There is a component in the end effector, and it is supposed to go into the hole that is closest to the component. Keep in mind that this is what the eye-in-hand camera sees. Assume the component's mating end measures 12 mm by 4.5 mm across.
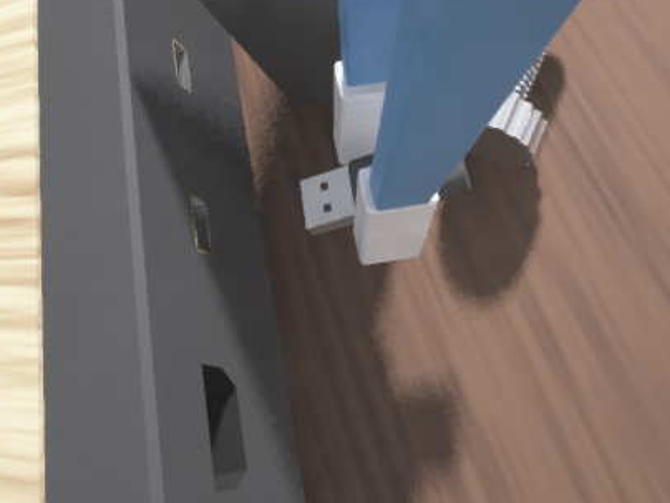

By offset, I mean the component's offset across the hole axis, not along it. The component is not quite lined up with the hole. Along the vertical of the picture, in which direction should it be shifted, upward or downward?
Upward
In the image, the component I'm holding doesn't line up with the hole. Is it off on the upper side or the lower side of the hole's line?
lower
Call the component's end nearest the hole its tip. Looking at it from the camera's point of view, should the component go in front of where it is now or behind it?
front
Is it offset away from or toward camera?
Away
